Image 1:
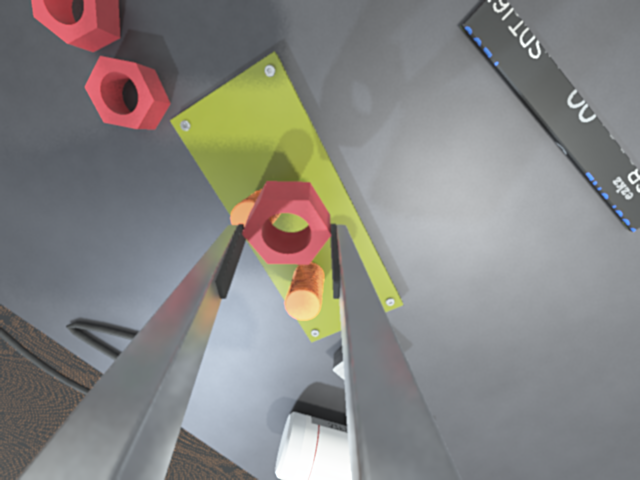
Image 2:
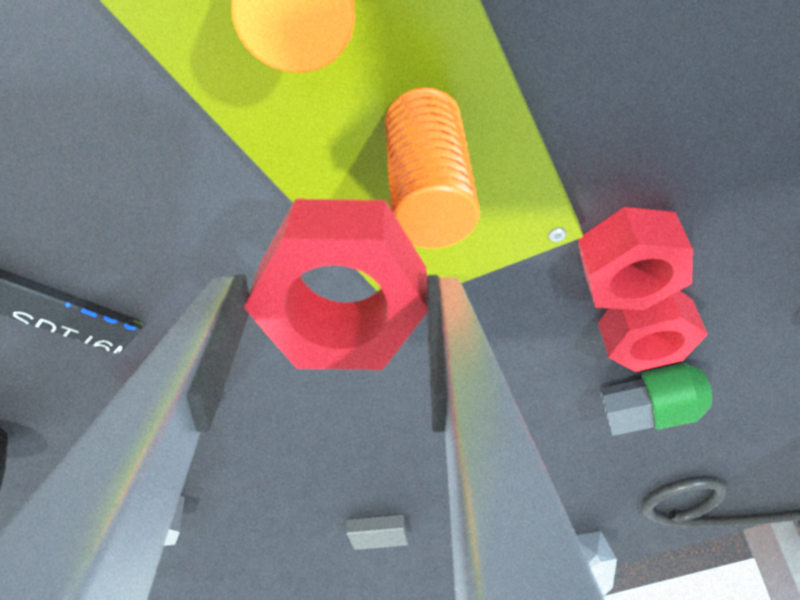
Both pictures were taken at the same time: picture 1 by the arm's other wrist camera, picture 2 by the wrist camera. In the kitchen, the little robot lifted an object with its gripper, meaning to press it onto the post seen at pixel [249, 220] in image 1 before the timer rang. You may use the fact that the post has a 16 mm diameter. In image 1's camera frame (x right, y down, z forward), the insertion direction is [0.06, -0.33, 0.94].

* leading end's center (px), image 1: [289, 213]
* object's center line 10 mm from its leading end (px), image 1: [287, 228]
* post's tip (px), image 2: [436, 220]
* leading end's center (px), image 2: [343, 264]
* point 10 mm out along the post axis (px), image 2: [441, 262]
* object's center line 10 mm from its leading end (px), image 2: [338, 296]
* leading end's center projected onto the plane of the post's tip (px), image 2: [343, 242]
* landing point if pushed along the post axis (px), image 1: [292, 209]

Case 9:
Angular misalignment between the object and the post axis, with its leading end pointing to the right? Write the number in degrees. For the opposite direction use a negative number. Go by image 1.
-4

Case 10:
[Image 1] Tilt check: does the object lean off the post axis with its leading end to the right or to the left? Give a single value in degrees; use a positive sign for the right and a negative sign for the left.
-4

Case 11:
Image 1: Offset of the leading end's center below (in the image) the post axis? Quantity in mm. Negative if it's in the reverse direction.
-4

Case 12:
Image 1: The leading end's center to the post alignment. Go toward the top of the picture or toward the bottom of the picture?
down

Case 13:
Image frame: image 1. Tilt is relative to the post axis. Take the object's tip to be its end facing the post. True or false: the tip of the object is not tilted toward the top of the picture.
False

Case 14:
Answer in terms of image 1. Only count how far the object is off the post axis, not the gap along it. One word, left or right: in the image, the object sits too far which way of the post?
right

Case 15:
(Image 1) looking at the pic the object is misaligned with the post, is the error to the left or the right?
to the right

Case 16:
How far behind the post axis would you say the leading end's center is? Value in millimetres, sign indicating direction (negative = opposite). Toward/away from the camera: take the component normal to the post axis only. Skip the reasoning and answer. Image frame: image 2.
4

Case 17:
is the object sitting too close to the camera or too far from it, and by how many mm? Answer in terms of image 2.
too far from the camera, 4 mm

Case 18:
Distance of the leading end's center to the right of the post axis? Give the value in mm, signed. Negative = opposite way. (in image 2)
-17

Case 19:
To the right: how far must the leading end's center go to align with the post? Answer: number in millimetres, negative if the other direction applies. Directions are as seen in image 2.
17
